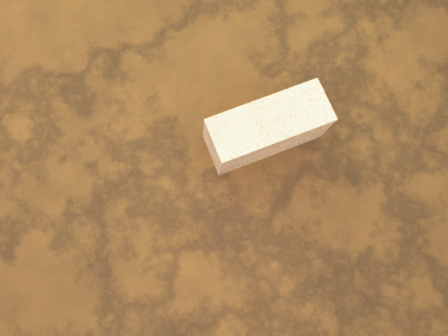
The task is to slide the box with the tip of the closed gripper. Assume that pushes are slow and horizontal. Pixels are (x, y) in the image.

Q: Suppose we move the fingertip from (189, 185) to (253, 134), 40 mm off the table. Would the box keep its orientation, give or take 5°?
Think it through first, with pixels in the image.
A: In the image, it goes mostly right.
The center of mass is at (265, 128). Projected to the push's height, it's at (269, 122).
The push's line passes through the center of mass.
Pushing right, through the center of mass, slides it with almost no turn.
Answer: Yes
